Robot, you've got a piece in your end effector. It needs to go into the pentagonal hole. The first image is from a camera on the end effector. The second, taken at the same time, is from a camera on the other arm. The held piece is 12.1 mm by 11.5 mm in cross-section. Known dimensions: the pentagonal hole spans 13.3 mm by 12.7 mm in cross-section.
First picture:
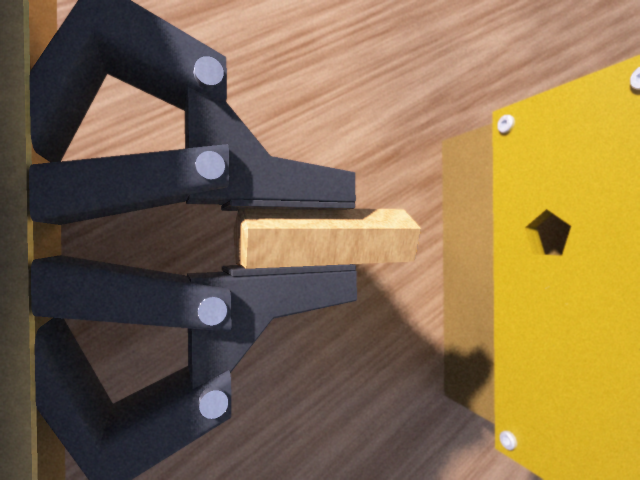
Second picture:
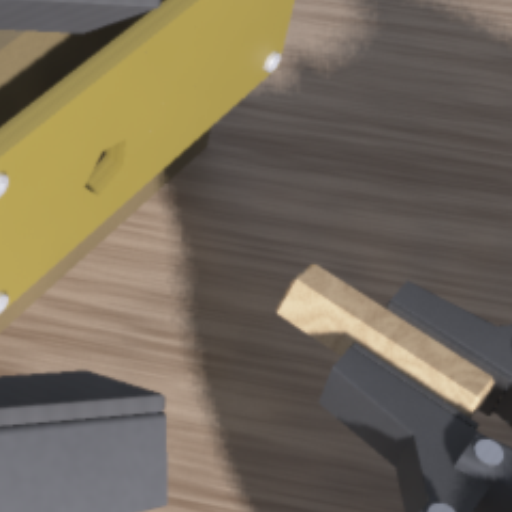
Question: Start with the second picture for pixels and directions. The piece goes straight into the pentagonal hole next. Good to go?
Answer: Yes. It's lined up and straight, so push it straight in.
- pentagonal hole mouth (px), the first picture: [546, 234]
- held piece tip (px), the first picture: [406, 237]
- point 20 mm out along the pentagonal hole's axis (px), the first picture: [490, 235]
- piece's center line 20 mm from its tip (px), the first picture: [324, 238]
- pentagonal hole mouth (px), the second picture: [106, 168]
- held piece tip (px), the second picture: [293, 290]
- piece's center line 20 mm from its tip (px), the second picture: [386, 351]
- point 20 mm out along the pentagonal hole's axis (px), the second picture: [186, 220]
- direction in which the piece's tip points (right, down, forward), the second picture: [-0.75, -0.52, 0.41]
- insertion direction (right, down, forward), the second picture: [-0.75, -0.52, 0.41]
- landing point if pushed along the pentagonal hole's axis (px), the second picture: [107, 168]
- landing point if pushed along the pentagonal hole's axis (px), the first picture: [545, 235]
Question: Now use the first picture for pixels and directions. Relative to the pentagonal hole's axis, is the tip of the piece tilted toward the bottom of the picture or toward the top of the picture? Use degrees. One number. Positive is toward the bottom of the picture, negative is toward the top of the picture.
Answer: 0
